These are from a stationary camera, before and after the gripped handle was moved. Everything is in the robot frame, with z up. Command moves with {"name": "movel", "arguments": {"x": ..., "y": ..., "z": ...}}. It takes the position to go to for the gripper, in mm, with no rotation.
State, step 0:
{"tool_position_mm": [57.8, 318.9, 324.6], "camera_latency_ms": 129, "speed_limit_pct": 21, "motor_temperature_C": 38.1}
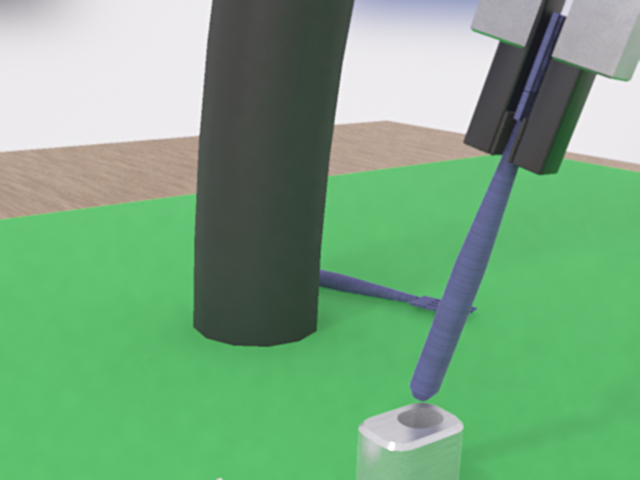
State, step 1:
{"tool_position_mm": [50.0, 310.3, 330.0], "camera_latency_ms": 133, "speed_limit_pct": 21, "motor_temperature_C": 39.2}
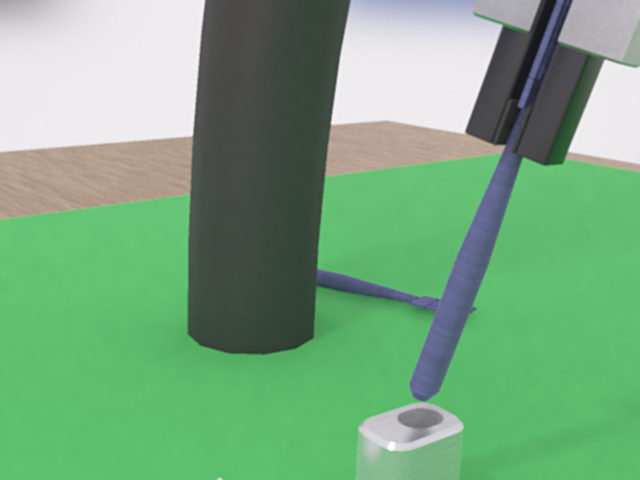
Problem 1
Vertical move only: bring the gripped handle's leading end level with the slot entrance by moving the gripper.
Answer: {"name": "movel", "arguments": {"x": 50.0, "y": 310.3, "z": 322.1}}
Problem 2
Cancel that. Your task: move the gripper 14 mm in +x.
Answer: {"name": "movel", "arguments": {"x": 64.0, "y": 310.3, "z": 330.0}}
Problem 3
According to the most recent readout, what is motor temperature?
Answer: 39.2 C
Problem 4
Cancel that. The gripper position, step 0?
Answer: [57.8, 318.9, 324.6]
